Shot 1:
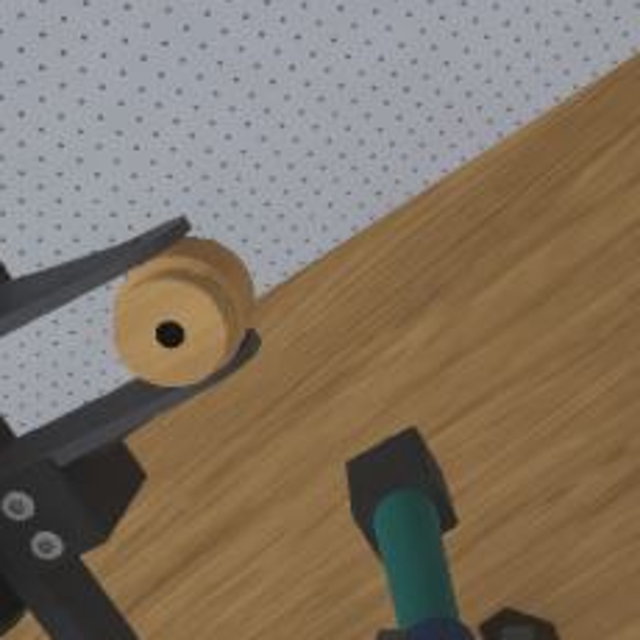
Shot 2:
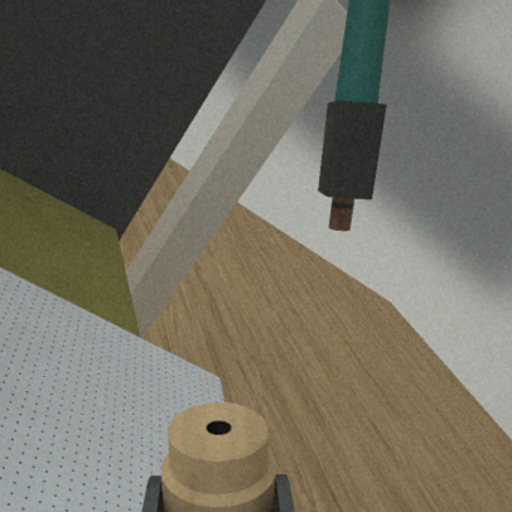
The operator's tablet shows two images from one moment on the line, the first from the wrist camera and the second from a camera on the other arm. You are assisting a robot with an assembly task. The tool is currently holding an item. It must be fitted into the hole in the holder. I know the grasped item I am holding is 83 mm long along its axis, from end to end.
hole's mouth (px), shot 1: [170, 334]
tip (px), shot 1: [390, 450]
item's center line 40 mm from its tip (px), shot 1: [425, 605]
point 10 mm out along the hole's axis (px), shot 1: [157, 355]
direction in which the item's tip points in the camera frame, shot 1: [-0.19, -0.30, 0.93]
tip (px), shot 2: [339, 229]
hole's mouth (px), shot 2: [218, 427]
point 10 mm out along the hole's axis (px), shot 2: [218, 374]
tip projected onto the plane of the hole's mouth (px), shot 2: [324, 359]
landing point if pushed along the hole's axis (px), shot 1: [389, 383]

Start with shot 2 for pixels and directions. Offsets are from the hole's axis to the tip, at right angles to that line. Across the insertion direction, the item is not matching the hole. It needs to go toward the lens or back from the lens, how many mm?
Toward the lens, 27.0 mm.

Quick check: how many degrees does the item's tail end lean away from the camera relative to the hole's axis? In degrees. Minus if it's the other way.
4.4

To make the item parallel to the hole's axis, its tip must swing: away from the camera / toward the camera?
away

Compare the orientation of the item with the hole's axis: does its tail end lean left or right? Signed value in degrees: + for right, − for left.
1.6

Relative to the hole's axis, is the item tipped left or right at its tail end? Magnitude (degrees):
right, 1.6°

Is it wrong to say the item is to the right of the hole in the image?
No

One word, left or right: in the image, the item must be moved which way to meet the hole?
left
